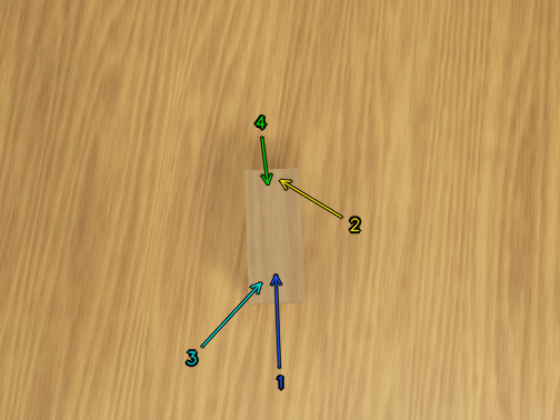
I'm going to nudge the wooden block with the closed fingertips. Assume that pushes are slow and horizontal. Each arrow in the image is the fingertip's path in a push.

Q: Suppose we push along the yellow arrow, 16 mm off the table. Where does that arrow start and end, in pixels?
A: From [341, 217] to [280, 180]

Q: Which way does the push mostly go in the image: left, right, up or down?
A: left

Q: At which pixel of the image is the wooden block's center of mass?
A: [274, 239]

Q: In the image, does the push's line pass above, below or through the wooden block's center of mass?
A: Above it

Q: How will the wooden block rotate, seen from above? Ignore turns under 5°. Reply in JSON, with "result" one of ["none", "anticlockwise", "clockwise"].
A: {"result": "anticlockwise"}
